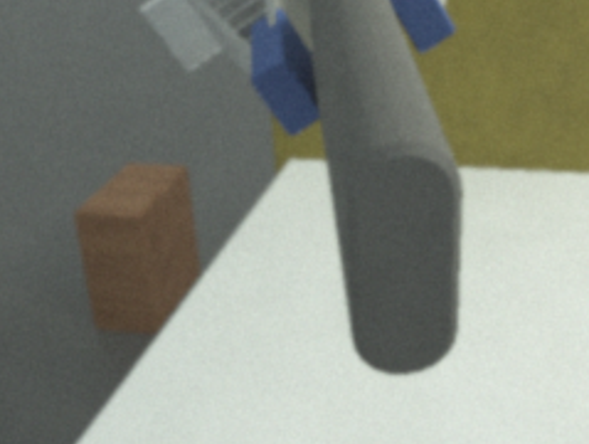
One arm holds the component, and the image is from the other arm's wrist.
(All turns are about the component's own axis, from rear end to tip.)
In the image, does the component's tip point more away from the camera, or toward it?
Toward
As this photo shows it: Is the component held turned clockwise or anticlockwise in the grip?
Clockwise
